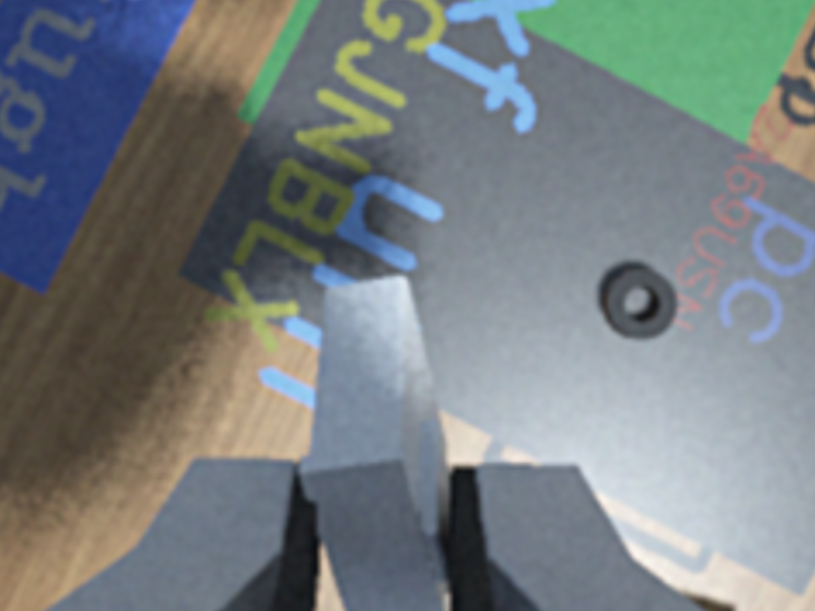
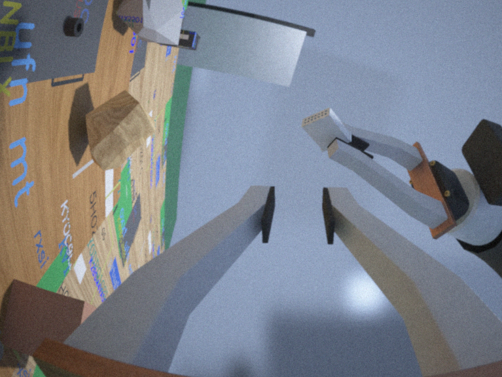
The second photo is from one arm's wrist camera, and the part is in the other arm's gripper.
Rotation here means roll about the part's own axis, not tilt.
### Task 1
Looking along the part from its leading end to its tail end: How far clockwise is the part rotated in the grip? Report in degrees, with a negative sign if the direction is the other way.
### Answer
13
